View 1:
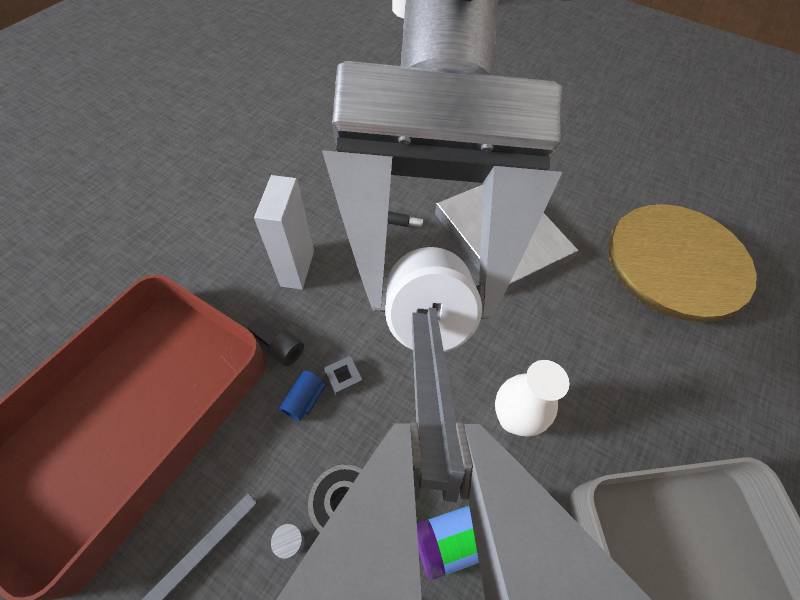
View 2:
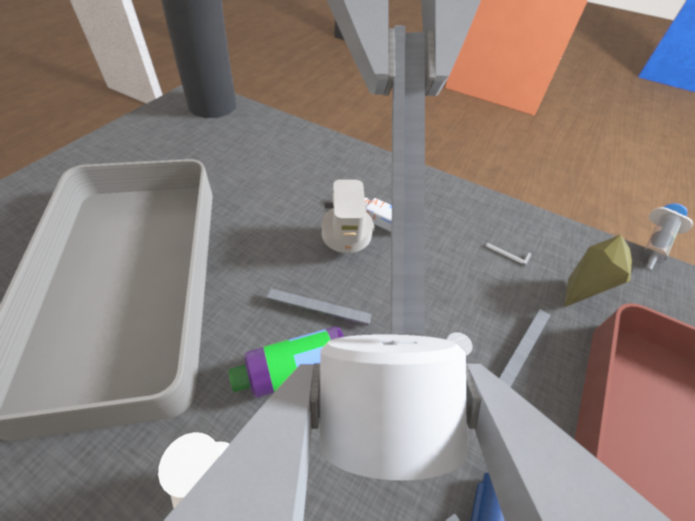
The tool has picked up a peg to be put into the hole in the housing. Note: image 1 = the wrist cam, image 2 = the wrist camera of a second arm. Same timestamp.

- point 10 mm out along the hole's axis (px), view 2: [398, 306]
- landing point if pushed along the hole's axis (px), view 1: [422, 313]
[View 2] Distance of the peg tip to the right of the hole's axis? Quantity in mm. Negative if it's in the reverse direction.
2.4
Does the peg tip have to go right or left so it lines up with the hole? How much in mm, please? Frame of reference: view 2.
left, 2.4 mm
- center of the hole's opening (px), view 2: [398, 342]
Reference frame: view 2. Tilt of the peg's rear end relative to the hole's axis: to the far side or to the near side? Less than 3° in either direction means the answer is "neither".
neither
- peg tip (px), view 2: [407, 332]
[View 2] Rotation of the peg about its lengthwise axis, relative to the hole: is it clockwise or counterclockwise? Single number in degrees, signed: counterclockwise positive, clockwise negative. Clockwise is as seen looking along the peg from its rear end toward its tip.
-3
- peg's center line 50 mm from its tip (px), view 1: [430, 390]
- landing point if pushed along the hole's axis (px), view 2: [407, 342]
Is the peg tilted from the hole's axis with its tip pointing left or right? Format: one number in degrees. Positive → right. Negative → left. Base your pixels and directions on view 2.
-1
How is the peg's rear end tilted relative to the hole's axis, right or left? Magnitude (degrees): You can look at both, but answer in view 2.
right, 1°
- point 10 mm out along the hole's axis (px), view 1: [430, 325]
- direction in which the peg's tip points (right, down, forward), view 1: [0.00, -0.40, 0.92]
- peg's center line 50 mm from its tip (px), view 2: [408, 155]
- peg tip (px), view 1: [423, 316]
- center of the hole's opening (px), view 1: [428, 313]
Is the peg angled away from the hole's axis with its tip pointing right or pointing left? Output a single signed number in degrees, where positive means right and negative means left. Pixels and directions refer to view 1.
1
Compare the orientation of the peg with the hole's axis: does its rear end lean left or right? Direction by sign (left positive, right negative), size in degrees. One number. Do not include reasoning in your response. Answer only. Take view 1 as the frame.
1
